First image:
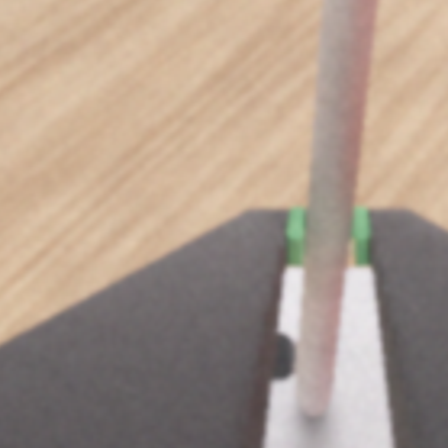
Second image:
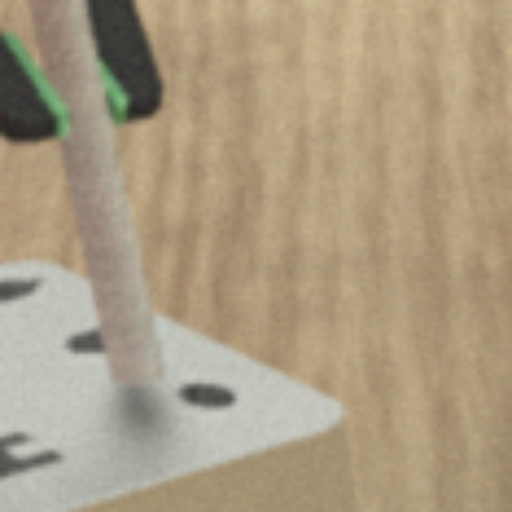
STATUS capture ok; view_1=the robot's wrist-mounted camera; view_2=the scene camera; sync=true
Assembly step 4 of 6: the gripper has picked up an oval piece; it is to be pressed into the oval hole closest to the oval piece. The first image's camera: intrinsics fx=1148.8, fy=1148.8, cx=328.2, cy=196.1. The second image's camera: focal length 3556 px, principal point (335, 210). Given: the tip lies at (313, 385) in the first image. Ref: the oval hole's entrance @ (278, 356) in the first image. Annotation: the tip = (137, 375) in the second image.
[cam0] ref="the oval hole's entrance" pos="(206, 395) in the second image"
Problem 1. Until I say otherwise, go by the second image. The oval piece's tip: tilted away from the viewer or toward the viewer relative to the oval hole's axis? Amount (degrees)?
Toward, 7 deg
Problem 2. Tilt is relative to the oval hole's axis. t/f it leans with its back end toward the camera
false
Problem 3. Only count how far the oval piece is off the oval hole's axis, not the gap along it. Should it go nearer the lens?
Yes
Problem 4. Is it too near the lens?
No
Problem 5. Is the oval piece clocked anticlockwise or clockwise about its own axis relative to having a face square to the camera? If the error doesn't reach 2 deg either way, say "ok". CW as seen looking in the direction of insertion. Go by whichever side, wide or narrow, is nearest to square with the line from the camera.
Anticlockwise
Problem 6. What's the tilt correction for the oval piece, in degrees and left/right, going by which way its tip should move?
5° left
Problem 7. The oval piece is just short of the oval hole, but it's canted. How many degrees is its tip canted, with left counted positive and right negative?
-5°
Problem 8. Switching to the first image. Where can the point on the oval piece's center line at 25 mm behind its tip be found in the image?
(322, 288)
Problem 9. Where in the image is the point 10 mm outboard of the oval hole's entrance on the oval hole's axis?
(279, 314)
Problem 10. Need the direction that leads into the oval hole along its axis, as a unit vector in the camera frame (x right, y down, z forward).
[-0.03, 0.79, 0.62]
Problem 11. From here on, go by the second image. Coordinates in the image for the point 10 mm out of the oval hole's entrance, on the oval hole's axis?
(198, 325)
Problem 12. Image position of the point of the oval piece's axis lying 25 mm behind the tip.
(99, 198)
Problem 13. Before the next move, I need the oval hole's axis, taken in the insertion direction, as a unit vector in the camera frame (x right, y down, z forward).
[0.11, 0.95, 0.29]
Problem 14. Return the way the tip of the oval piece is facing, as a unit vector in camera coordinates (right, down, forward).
[0.20, 0.96, 0.18]
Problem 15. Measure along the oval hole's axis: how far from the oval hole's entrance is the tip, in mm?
2.2 mm
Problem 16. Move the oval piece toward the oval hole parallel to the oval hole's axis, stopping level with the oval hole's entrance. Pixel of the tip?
(139, 390)
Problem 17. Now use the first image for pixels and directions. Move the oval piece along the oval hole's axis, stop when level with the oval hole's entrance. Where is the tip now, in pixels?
(313, 394)
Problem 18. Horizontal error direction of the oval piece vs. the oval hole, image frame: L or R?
R
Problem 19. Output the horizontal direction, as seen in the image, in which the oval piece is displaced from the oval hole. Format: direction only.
right
